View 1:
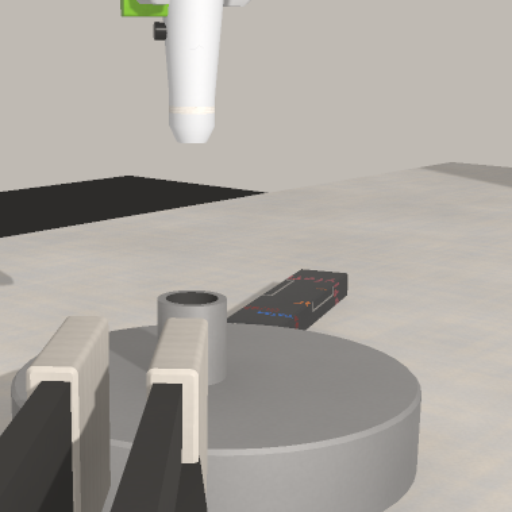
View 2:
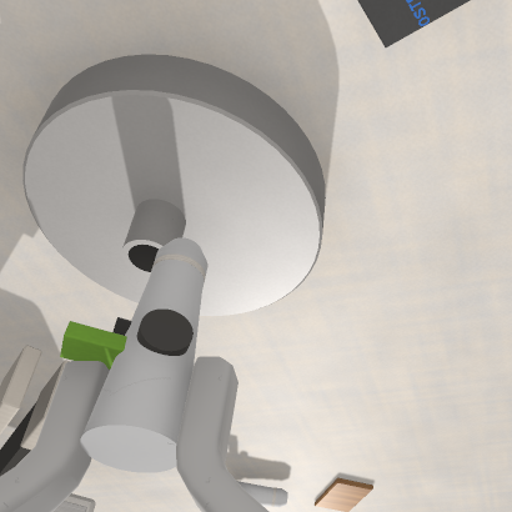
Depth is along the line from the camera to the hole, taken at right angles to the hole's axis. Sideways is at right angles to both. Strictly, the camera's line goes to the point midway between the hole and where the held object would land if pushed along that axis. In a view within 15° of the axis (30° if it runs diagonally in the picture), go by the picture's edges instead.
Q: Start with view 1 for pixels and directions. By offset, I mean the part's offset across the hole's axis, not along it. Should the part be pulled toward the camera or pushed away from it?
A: pulled
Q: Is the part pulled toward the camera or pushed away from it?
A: pushed
